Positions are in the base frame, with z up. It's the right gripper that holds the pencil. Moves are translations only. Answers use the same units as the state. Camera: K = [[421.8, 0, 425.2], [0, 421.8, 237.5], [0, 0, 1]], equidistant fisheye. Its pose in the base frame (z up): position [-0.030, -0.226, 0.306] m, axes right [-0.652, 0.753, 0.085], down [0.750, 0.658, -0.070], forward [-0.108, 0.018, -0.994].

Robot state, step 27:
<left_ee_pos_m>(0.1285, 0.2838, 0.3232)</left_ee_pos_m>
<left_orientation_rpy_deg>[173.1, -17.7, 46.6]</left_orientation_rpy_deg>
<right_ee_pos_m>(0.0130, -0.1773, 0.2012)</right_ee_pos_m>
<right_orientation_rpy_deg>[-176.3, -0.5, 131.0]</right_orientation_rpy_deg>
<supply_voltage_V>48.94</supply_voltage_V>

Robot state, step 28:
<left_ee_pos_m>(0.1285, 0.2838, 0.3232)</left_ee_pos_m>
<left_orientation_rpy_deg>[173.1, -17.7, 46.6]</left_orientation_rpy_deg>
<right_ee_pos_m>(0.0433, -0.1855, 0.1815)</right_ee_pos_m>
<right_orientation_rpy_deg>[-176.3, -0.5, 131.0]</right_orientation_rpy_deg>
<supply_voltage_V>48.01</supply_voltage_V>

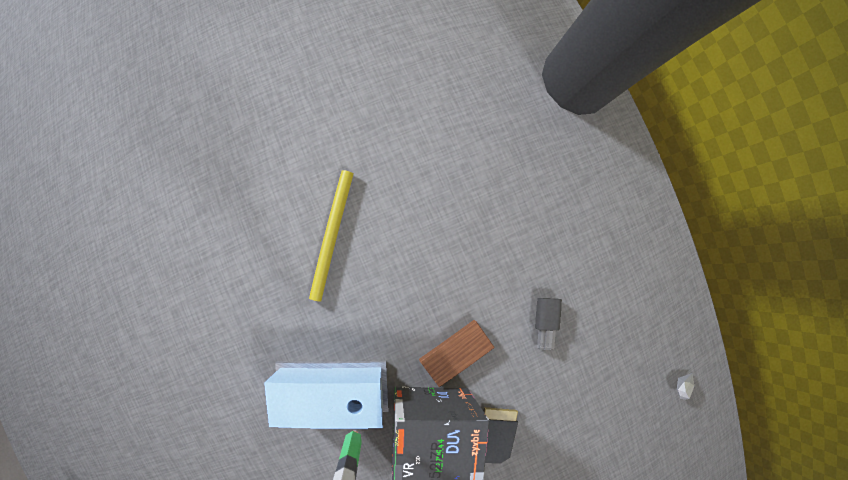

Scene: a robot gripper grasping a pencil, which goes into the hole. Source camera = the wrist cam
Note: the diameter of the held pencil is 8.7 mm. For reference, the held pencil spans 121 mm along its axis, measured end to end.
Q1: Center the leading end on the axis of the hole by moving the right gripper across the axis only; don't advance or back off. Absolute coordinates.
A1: (0.0461, -0.1878, 0.1815)
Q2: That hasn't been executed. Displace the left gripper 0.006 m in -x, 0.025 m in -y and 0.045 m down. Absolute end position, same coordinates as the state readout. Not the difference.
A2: (0.1225, 0.2588, 0.2782)
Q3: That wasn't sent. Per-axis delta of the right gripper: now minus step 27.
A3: (0.0303, -0.0082, -0.0197)
